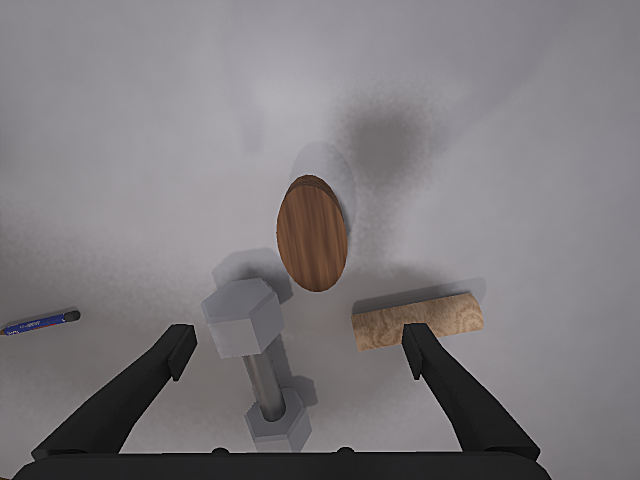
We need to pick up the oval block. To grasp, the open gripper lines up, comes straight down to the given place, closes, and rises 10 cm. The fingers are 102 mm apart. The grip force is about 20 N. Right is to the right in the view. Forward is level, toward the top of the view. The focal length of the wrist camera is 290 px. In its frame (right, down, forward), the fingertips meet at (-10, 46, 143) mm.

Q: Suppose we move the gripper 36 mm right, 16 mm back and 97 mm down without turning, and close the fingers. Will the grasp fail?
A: Yes.

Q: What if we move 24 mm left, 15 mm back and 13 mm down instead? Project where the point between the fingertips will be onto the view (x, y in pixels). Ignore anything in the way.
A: (257, 338)

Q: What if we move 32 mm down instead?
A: (302, 296)

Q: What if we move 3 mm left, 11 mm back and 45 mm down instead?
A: (298, 298)

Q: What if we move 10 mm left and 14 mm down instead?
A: (282, 315)
